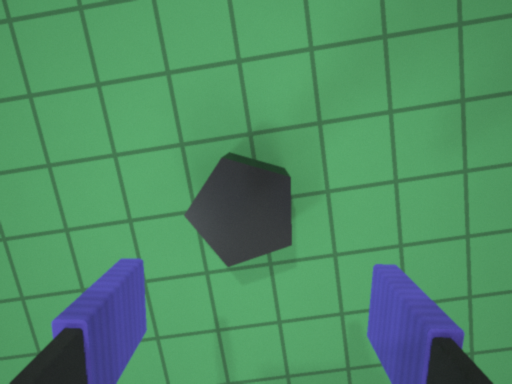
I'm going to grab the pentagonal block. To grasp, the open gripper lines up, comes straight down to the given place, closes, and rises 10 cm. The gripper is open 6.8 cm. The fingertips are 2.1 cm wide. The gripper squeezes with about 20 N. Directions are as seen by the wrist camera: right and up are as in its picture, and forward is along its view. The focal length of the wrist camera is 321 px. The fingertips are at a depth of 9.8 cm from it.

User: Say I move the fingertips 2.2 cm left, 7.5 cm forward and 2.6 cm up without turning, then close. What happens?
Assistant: A finger hits the pentagonal block on the way in.

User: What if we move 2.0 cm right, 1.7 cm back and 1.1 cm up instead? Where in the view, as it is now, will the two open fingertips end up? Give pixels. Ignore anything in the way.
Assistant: [200, 273] and [471, 279]

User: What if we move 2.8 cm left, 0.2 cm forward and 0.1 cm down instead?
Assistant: [59, 298] and [278, 303]

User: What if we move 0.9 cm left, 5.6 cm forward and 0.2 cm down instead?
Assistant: [167, 262] and [310, 265]

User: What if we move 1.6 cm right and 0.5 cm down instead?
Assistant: [197, 311] and [421, 316]

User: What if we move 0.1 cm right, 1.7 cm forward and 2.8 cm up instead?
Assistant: [163, 202] and [354, 206]

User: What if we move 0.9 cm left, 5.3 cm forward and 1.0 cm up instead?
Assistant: [165, 238] and [310, 241]

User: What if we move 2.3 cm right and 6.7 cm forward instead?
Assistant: [236, 253] and [369, 256]
